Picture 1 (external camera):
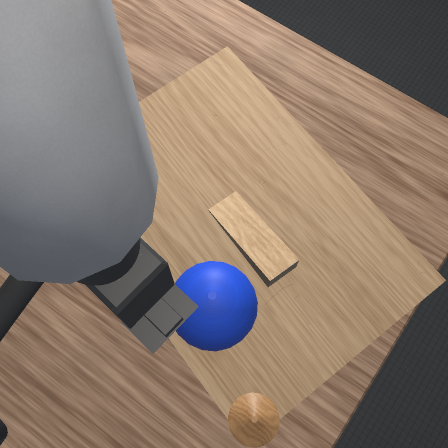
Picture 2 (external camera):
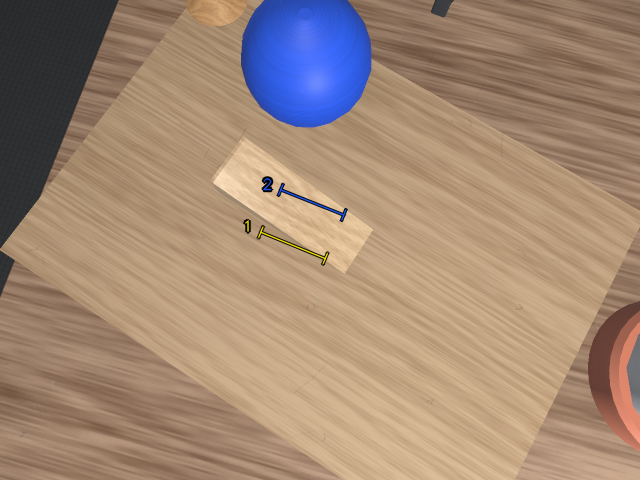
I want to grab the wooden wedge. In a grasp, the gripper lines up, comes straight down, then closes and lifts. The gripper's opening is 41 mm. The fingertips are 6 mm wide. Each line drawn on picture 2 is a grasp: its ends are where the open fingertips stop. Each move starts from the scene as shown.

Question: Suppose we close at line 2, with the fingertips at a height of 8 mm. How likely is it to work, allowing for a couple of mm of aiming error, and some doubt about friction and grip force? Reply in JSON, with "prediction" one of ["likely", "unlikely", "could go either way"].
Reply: {"prediction": "unlikely"}

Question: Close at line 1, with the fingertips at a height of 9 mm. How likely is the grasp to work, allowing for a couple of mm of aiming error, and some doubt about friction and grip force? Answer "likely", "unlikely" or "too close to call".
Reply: unlikely

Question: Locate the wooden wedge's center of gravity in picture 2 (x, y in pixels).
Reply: [278, 197]
